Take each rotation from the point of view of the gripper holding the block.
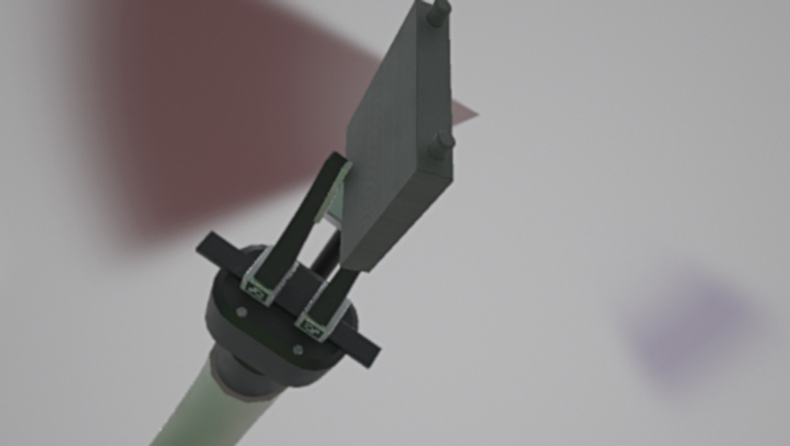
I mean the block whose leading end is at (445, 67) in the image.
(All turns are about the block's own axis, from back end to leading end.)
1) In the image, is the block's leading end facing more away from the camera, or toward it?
toward

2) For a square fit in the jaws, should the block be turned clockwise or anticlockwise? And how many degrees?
anticlockwise, 29°

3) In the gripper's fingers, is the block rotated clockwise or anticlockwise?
clockwise
